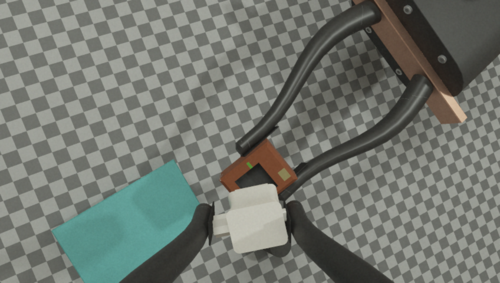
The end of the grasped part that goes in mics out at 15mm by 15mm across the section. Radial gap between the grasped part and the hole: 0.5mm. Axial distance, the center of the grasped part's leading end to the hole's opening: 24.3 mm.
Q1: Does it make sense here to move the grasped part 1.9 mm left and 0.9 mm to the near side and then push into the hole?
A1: No. That move goes the wrong way. Turn the grasped part 27° counterclockwise, as seen from its rear end. Shift the grasped part 1.9 mm right and 0.9 mm to the near side. Then guide it straight in.
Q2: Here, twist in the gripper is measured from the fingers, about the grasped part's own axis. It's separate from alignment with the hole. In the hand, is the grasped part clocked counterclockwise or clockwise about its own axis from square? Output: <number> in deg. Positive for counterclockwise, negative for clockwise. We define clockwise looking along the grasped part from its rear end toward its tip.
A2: 10
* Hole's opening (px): (256, 183)
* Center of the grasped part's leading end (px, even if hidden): (254, 201)
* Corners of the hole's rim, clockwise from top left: (234, 181), (258, 162), (278, 185), (254, 204)
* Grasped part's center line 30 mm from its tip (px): (257, 227)
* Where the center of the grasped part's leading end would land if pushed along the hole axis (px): (252, 185)
